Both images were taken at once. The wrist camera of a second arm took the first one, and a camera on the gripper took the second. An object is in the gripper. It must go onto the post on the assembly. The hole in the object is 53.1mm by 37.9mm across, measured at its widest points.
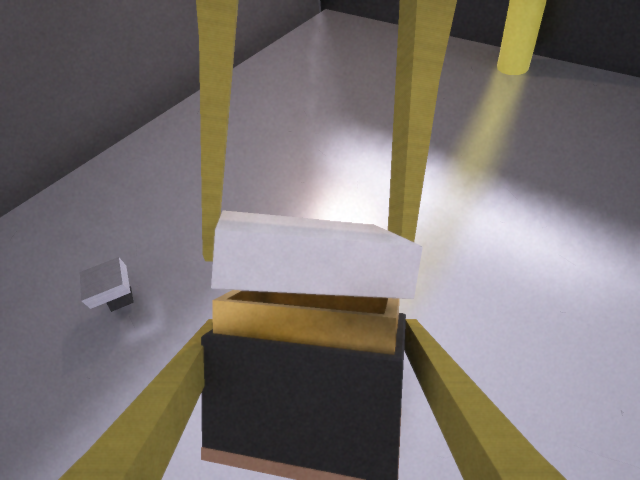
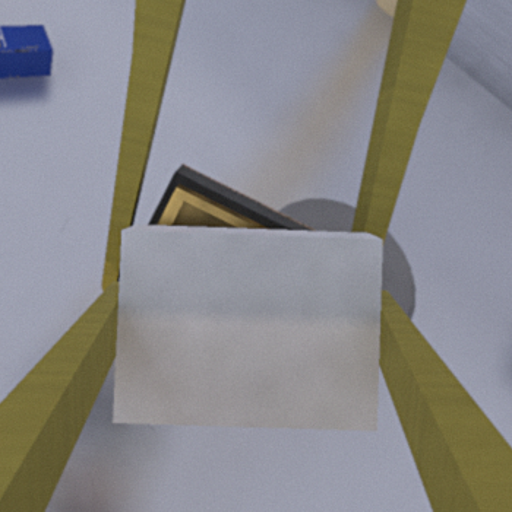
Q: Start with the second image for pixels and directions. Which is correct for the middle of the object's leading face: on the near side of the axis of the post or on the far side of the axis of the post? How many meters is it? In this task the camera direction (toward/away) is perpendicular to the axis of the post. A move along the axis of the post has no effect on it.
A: 0.002 m to the far side

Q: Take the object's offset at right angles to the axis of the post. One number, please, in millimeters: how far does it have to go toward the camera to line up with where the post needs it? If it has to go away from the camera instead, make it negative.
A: +2 mm

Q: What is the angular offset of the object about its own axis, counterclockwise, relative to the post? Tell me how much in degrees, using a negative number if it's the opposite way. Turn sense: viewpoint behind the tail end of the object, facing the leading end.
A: 25

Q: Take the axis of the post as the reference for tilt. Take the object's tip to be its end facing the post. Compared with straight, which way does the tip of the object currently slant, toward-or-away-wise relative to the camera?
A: Away from the camera

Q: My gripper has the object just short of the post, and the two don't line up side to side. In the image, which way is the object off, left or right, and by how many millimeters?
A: Right, 2 mm

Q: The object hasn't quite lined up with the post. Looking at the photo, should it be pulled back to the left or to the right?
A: It should be pulled back to the left.

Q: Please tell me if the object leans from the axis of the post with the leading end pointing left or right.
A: Right

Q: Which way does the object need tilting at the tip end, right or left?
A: Left

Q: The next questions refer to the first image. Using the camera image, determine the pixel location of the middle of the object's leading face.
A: (305, 273)

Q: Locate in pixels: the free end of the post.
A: (315, 292)

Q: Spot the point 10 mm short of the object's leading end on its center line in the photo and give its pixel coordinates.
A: (309, 243)

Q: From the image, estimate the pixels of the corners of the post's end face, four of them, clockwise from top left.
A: (212, 300), (260, 275), (400, 286), (396, 318)

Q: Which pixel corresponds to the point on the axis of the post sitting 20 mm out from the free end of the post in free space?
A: (316, 230)

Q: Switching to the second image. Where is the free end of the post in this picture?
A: (236, 299)

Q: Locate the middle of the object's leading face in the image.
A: (249, 313)

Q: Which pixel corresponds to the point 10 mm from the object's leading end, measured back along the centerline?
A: (249, 323)

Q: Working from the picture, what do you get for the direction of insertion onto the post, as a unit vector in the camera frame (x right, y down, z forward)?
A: [-0.09, -0.05, 0.99]

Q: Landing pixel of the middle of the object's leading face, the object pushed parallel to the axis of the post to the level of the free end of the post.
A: (248, 306)

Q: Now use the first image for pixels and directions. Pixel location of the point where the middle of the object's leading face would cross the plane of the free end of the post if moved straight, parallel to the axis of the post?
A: (305, 291)

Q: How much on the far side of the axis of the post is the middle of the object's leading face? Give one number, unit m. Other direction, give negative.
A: 0.001

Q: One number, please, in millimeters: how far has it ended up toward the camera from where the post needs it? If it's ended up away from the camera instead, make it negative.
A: -1 mm
